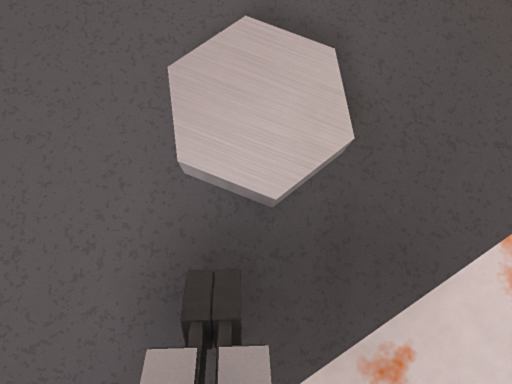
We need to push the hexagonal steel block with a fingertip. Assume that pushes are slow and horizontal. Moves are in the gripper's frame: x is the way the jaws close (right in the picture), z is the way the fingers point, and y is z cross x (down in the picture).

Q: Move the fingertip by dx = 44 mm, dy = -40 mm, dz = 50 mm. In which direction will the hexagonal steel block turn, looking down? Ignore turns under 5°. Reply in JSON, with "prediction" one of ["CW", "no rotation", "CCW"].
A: {"prediction": "CCW"}
